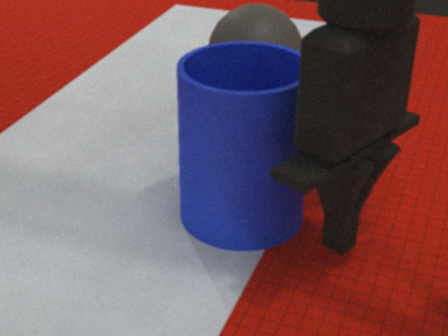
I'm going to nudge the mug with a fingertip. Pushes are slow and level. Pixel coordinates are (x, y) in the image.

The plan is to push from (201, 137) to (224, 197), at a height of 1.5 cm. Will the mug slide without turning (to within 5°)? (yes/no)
no
